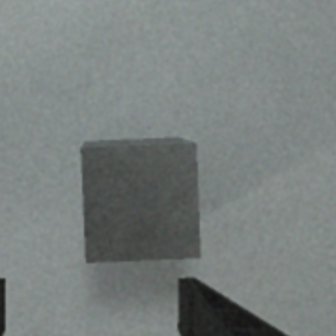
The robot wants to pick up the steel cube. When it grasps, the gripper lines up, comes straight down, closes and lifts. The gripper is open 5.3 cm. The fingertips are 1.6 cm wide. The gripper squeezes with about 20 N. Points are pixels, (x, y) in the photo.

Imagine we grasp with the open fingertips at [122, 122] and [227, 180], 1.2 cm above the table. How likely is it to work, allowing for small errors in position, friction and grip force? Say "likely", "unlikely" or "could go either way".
unlikely
